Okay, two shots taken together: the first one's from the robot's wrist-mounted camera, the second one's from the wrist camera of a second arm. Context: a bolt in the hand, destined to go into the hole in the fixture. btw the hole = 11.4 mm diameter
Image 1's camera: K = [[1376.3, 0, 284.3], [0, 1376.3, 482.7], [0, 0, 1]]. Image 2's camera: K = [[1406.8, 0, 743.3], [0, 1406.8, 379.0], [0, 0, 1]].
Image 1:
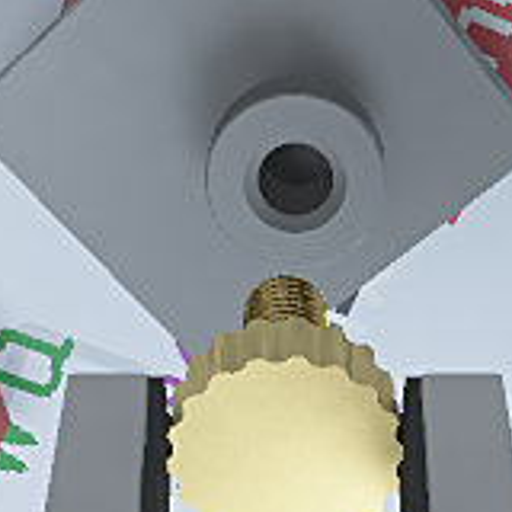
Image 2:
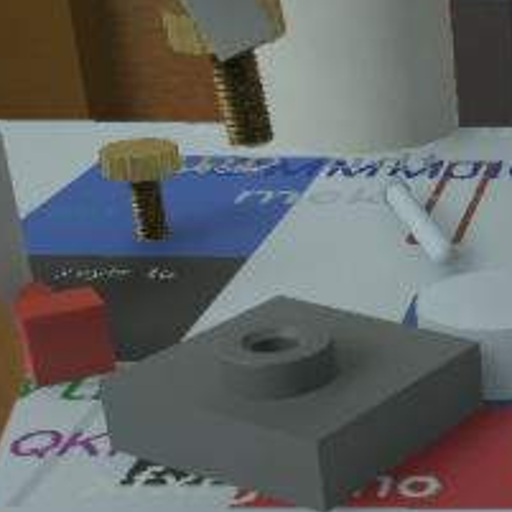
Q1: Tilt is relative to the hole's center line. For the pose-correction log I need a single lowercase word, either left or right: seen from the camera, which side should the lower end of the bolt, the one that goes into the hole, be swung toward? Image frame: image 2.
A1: left

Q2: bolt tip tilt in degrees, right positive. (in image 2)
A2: 5

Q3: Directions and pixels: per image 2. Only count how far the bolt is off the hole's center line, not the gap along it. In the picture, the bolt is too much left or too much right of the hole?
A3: Too much right
